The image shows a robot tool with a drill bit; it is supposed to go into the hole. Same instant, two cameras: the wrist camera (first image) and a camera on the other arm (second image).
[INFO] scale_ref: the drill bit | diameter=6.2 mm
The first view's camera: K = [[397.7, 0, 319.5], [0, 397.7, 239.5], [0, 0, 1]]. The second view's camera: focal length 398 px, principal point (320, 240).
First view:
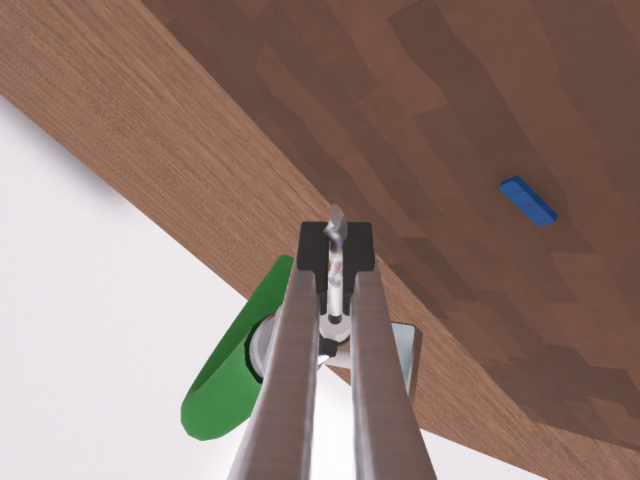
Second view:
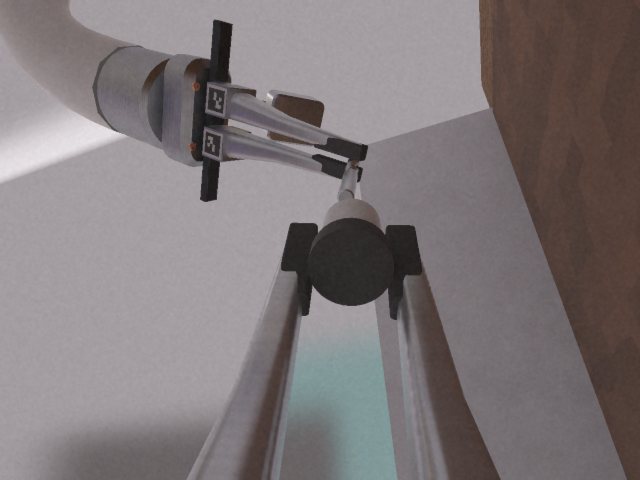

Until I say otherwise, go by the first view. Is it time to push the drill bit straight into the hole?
Not yet. Tilt the drill bit's back end 2° down in the image, pivoting on its leading end. Shift the drill bit 2.5 mm up in the image. Then push it straight in.
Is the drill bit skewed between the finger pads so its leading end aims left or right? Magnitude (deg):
0°
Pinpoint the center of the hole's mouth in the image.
(335, 317)
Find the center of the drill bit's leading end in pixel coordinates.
(335, 309)
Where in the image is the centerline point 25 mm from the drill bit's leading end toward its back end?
(335, 289)
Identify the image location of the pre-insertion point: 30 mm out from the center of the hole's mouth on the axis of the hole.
(335, 301)
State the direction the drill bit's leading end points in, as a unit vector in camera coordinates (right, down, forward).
[0.03, 0.44, 0.90]
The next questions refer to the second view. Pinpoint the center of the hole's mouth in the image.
(351, 226)
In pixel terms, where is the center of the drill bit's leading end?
(345, 197)
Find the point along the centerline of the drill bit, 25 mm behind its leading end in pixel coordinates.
(349, 181)
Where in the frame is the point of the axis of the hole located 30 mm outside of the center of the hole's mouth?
(352, 197)
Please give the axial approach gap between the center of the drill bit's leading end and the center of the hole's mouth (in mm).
26.6
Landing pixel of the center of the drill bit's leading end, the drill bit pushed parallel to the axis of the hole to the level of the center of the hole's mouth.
(343, 223)
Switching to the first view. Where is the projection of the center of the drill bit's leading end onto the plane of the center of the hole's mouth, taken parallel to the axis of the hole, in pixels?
(335, 322)
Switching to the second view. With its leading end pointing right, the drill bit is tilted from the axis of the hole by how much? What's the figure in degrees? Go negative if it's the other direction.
-2
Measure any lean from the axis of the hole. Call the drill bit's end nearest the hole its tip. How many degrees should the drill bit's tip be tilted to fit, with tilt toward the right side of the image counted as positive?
2°
